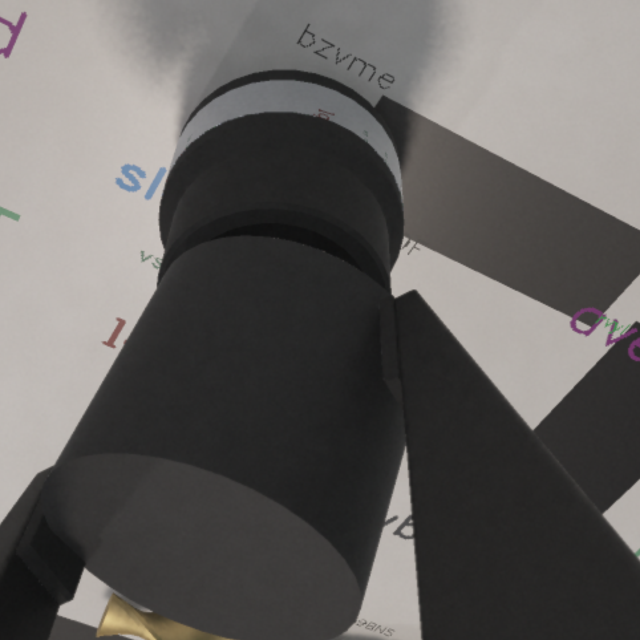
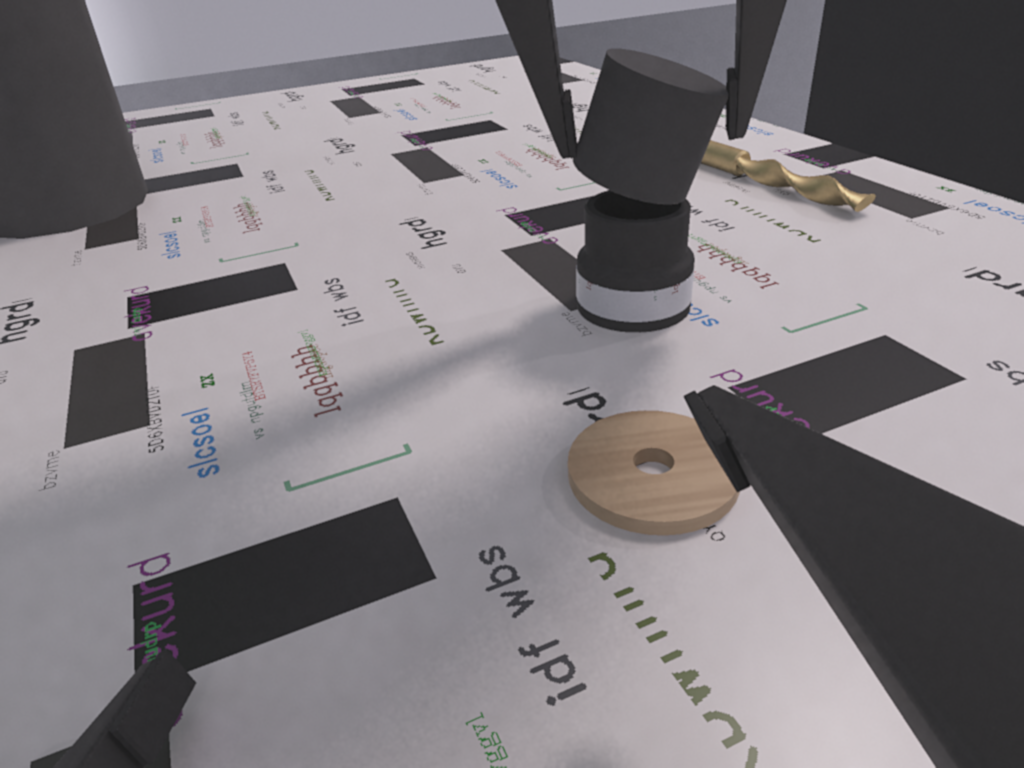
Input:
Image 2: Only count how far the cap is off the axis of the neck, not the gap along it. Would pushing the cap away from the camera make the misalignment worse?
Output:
Yes
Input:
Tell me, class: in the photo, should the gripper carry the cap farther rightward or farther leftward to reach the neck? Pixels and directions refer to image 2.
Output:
It should carry it farther rightward.
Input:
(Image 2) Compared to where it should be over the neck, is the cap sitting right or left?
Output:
left
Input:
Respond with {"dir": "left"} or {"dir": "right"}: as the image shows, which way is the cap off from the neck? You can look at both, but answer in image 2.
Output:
{"dir": "left"}
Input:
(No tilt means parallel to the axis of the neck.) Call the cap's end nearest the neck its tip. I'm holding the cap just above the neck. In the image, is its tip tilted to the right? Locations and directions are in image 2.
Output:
No
